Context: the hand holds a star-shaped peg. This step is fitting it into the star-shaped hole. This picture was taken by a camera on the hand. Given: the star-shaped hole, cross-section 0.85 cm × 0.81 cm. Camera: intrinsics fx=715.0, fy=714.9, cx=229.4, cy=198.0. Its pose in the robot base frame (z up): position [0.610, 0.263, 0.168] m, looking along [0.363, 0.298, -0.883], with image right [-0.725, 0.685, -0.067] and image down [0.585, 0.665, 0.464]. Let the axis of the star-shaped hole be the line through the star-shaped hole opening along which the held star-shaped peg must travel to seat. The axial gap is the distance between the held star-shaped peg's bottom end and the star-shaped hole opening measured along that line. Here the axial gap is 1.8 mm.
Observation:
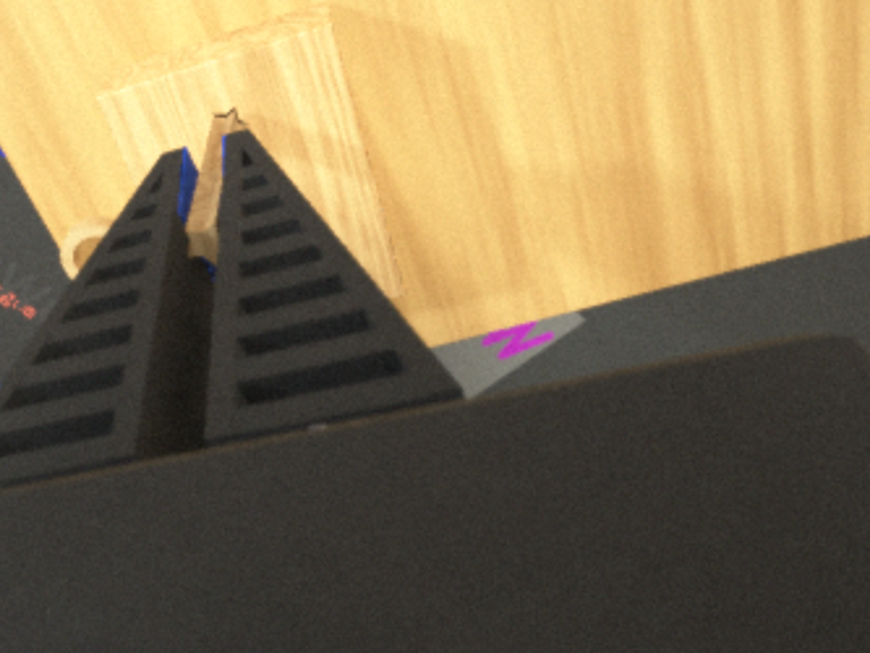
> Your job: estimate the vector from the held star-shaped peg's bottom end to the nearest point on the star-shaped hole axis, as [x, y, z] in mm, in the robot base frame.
[0.0, -0.1, 0.0]
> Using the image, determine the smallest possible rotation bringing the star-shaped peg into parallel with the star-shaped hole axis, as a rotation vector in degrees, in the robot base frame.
[0, 0, 0]
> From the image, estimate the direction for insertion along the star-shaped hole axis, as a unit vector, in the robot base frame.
[0.00, 0.00, -1.00]
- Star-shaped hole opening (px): (229, 124)
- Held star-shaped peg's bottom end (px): (228, 127)
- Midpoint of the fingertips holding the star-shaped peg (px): (220, 175)
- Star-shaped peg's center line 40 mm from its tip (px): (212, 217)
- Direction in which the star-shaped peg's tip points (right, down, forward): [0.07, -0.46, 0.88]
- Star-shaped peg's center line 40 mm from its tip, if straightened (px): (212, 217)
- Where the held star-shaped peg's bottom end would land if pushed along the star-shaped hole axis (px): (229, 124)
